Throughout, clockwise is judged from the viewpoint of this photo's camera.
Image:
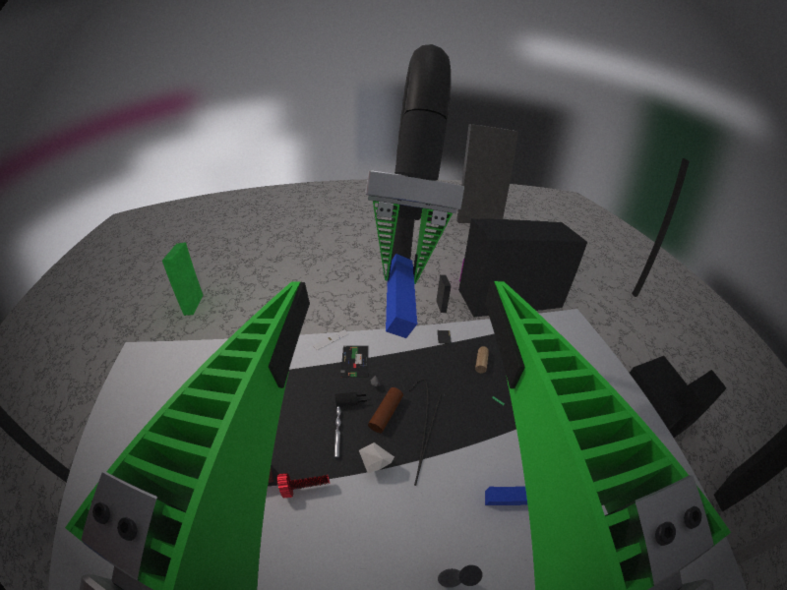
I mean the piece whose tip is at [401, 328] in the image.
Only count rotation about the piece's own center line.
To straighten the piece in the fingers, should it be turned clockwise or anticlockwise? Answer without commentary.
Anticlockwise

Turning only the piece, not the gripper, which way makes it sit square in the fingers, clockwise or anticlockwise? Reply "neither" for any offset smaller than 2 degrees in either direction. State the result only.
Anticlockwise
